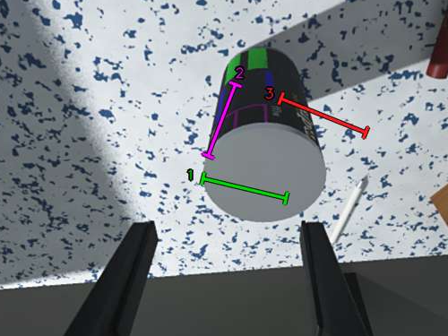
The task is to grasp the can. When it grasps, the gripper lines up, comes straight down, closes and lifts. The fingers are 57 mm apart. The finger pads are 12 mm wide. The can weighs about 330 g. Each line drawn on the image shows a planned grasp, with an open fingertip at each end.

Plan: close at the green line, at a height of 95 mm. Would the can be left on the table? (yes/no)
yes
